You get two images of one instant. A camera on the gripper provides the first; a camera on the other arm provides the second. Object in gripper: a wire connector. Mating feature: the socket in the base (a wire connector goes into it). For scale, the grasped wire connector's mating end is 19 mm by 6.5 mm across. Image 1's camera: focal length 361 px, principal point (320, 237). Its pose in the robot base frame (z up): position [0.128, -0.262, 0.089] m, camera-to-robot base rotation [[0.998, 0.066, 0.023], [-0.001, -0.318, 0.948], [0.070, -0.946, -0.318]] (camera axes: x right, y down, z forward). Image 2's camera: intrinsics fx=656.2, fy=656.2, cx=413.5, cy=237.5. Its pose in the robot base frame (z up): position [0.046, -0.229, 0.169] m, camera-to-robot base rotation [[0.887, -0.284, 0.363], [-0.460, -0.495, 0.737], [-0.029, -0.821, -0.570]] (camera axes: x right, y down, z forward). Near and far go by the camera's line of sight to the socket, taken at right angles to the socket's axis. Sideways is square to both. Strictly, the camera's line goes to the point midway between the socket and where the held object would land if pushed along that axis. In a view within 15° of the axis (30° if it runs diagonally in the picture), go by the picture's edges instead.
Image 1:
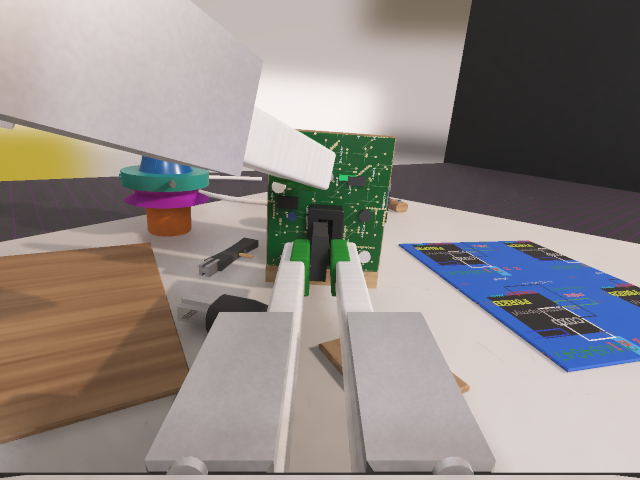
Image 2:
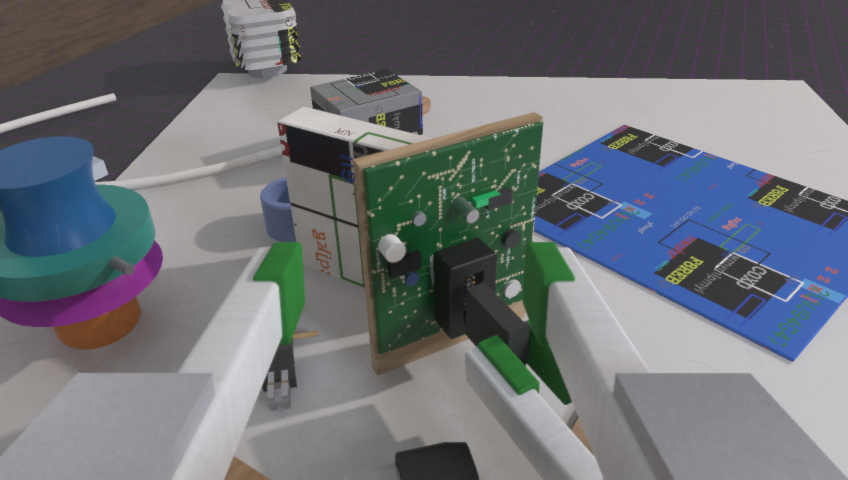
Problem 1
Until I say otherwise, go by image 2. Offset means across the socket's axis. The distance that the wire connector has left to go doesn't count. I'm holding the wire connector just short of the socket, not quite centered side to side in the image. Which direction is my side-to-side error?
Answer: Leftward.

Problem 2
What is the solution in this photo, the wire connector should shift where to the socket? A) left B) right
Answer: B

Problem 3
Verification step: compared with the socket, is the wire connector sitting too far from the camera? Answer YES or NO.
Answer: NO

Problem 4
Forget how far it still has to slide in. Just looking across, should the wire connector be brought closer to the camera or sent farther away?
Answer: farther away

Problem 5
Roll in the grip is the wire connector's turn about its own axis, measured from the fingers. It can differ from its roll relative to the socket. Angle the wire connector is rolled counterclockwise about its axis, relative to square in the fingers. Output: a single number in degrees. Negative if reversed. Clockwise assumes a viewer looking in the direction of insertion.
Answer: -4
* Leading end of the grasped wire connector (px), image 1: (319, 240)
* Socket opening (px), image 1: (324, 238)
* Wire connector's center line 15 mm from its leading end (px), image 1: (319, 252)
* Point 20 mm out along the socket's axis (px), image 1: (324, 253)
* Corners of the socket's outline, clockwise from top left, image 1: (318, 219), (333, 220), (330, 257), (315, 256)
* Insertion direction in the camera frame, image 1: [0.00, -0.32, 0.95]
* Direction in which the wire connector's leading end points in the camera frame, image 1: [0.00, -0.32, 0.95]
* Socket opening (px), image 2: (473, 298)
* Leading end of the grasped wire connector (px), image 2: (474, 308)
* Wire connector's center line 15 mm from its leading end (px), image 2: (500, 337)
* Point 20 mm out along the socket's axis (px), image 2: (508, 335)
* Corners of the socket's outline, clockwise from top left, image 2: (464, 277), (484, 270), (482, 317), (463, 324)
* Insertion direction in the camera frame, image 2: [-0.46, -0.50, 0.74]
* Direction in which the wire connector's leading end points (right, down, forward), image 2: [-0.46, -0.50, 0.74]
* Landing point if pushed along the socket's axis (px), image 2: (466, 300)
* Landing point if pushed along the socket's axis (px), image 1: (319, 237)
